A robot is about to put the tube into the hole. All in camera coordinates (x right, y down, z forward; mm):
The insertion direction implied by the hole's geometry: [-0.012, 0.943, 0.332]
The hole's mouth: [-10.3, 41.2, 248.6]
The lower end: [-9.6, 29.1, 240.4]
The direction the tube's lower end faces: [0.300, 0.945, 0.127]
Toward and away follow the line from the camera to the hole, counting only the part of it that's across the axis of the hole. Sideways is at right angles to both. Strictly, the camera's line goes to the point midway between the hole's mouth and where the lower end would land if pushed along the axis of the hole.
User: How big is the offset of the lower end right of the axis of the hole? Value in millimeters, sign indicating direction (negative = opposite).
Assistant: 0.4
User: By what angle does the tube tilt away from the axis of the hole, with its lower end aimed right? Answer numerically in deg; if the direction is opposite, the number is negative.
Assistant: 18
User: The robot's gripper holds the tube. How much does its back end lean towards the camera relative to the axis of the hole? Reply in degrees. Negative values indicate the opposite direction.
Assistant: -12
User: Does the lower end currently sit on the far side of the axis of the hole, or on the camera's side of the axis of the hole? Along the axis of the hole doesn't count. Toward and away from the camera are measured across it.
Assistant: Camera's side
